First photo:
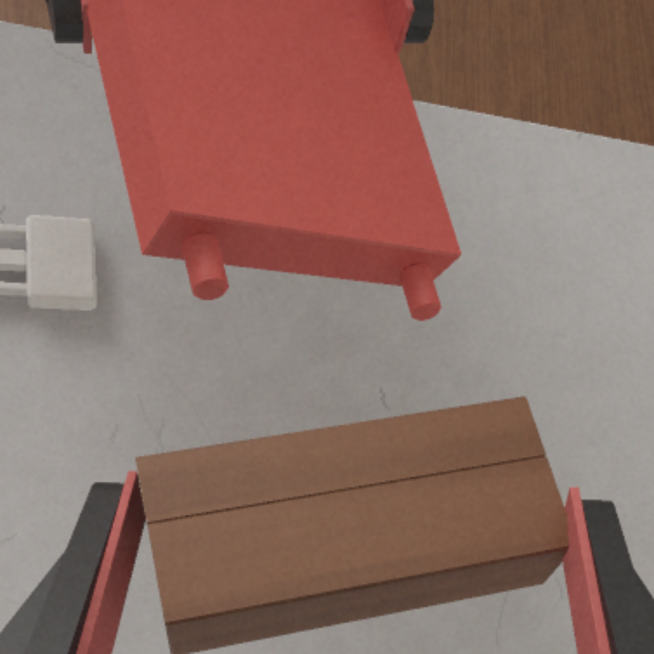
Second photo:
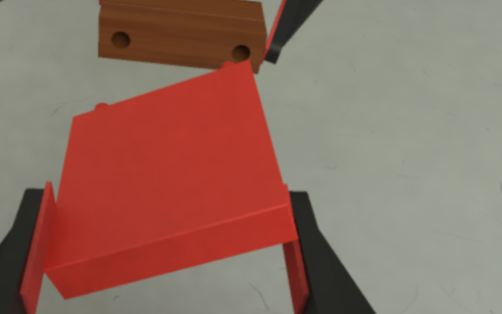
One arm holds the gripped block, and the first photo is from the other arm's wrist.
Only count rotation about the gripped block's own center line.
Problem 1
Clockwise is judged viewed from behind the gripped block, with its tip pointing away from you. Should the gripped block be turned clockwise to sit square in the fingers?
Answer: yes
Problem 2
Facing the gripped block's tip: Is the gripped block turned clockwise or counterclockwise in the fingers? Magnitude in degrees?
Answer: clockwise, 20°
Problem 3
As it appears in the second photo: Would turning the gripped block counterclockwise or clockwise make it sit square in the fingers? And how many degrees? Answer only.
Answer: clockwise, 20°
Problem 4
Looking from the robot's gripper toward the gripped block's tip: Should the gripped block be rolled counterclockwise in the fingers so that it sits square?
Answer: no
